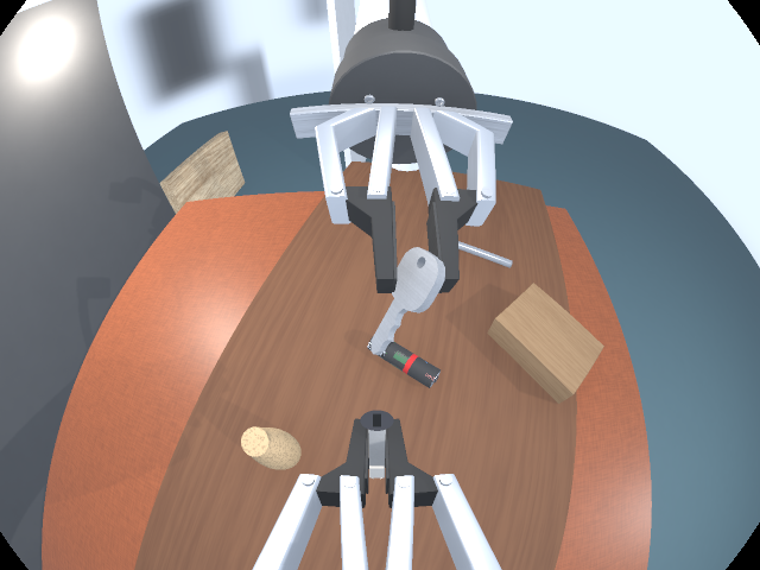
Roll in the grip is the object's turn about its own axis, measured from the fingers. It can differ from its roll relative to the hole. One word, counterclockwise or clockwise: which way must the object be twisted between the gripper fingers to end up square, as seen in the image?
clockwise
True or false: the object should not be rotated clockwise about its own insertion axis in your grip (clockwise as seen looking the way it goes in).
False
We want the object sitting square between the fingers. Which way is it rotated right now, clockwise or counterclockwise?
Right now it's rotated counterclockwise, by 28°.
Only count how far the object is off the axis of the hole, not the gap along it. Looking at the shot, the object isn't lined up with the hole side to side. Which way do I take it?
Right
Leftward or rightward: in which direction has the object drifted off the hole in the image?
Leftward
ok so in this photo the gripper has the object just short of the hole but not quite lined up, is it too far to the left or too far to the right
too far to the left
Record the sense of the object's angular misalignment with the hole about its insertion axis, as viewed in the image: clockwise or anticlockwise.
anticlockwise
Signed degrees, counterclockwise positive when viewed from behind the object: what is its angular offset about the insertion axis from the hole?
+29
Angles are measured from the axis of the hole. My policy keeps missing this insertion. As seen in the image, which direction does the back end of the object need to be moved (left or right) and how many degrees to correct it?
Left, 26 degrees
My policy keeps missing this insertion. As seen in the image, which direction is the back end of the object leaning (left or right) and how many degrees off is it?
Right, 26 degrees
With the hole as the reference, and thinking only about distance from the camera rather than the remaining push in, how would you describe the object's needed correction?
Closer to the camera
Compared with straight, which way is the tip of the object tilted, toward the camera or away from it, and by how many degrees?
Away from the camera, 5°
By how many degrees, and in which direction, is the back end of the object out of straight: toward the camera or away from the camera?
5°, toward the camera
